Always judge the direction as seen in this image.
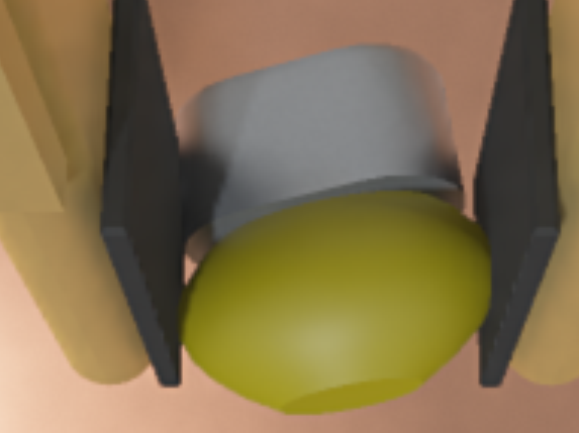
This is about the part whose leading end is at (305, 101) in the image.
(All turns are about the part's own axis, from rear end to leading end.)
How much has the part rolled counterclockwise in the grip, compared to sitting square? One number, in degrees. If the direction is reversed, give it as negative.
+16
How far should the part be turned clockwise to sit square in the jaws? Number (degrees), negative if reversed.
+16
